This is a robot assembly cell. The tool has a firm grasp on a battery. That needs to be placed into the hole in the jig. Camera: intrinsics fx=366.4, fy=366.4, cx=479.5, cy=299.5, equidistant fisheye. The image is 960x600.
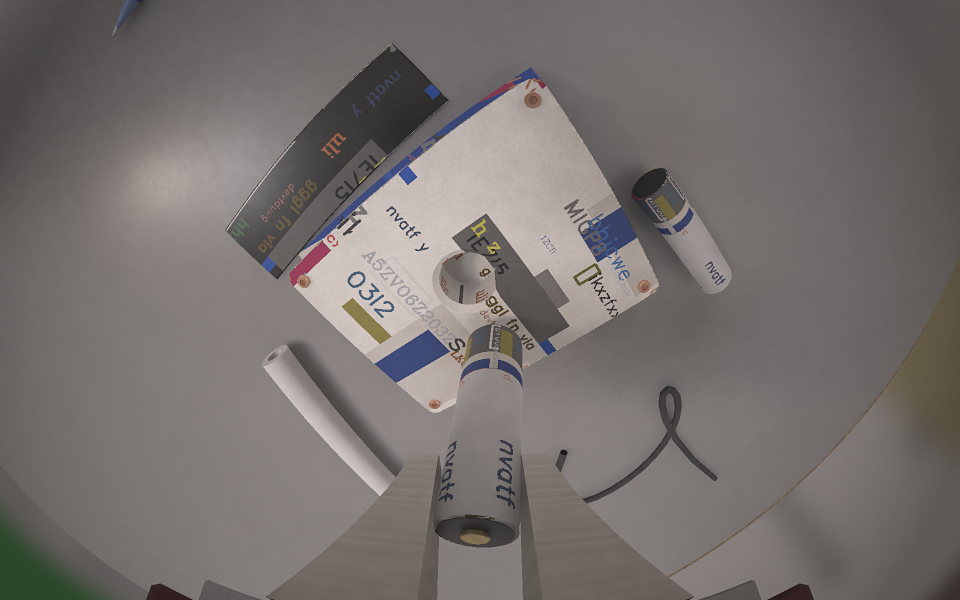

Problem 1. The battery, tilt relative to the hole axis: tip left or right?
Right

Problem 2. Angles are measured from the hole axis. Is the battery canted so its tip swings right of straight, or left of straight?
Right

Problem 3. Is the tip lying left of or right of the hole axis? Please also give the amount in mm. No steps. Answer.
8.4 mm right

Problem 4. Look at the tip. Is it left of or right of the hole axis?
Right

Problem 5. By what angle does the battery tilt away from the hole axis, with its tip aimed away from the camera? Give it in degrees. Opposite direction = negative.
0

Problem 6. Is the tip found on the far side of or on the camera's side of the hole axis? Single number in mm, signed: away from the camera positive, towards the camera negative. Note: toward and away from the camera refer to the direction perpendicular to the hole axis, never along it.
20.8

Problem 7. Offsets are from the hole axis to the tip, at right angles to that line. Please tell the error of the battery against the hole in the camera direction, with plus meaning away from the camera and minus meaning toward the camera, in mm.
+20.8 mm
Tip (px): [494, 346]
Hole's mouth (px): [468, 282]
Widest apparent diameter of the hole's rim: 60 px
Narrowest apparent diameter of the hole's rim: 53 px
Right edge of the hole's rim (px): [498, 282]
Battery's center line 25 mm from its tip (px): [489, 400]
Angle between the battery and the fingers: 5°
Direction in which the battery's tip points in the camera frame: [0.09, -0.51, 0.85]
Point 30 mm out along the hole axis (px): [465, 339]
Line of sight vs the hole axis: 28°
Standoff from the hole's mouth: 6.1 mm
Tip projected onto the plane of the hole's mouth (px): [494, 335]
